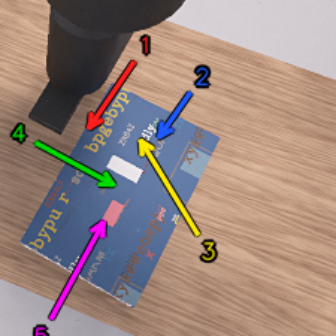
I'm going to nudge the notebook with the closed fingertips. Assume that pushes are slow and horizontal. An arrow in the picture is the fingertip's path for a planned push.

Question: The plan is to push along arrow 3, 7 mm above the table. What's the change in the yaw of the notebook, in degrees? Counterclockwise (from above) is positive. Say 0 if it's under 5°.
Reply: 33
